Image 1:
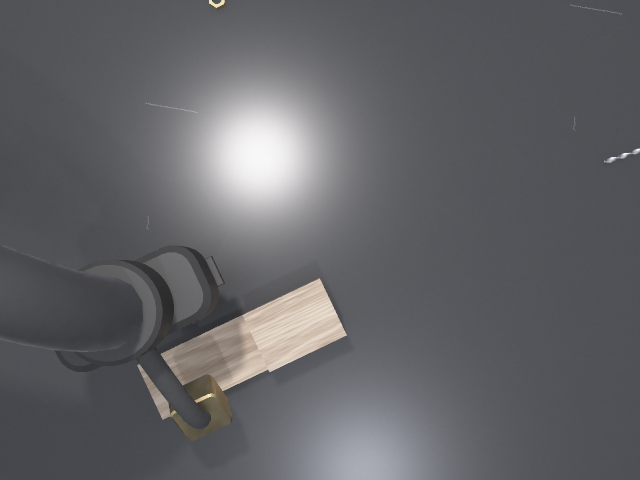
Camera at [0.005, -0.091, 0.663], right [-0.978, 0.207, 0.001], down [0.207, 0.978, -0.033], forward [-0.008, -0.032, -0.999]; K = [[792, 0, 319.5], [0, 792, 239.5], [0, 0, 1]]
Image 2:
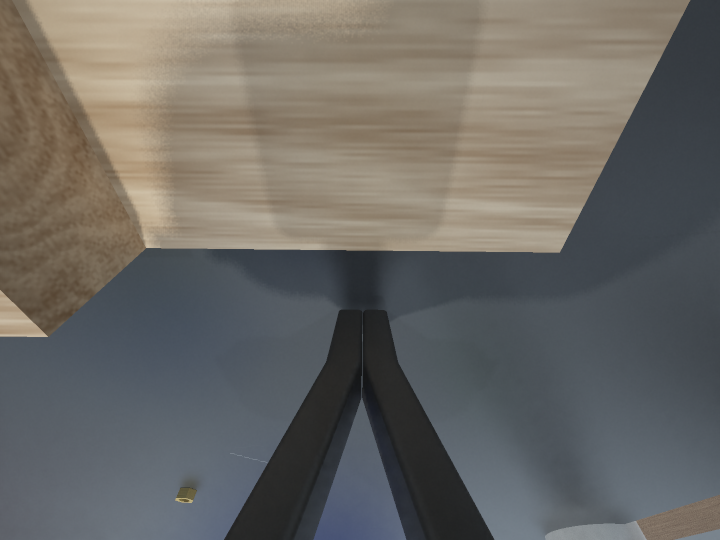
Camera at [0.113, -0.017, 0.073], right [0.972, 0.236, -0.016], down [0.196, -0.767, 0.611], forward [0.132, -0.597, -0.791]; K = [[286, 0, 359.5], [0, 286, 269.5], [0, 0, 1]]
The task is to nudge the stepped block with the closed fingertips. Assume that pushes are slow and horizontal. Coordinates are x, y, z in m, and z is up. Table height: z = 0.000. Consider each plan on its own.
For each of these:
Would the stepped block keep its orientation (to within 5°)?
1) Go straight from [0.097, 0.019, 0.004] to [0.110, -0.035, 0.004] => No.
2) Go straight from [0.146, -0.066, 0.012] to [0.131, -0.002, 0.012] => No.
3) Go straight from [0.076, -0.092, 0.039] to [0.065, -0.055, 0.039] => Yes.
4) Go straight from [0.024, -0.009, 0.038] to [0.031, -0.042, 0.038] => No.
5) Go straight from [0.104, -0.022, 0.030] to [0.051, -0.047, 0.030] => Yes.
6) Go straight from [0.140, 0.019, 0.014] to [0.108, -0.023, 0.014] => No.
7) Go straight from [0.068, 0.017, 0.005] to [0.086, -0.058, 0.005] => No.
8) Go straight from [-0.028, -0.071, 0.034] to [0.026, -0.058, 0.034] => Yes.
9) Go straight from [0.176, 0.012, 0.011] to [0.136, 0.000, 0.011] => Yes.
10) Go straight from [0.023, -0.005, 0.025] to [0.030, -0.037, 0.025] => No.
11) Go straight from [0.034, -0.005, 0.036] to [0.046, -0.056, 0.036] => No.
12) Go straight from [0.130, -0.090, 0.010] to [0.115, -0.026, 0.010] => No.
